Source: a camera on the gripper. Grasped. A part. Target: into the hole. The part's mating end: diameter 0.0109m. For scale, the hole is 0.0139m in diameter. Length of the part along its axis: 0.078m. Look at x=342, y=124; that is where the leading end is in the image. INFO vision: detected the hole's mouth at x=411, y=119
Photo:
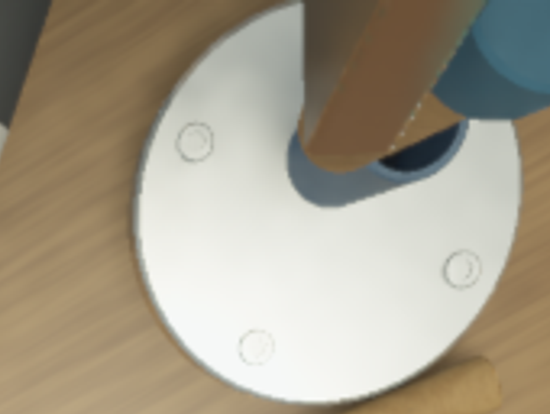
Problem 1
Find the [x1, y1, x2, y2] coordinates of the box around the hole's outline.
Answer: [361, 64, 461, 172]
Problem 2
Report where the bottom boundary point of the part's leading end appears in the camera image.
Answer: x=339, y=168
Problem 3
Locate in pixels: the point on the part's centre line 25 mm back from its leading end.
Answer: x=392, y=92
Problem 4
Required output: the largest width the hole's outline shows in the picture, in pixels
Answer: 111
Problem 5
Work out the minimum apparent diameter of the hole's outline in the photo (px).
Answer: 97
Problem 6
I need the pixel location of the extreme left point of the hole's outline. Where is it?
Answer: x=361, y=119
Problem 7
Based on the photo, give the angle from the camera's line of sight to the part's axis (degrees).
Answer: 13
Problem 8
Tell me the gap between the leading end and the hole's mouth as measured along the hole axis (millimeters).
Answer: 31.7
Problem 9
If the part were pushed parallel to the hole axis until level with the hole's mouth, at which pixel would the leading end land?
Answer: x=292, y=154
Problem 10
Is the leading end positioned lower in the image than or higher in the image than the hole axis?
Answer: lower
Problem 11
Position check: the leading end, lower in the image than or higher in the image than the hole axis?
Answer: lower
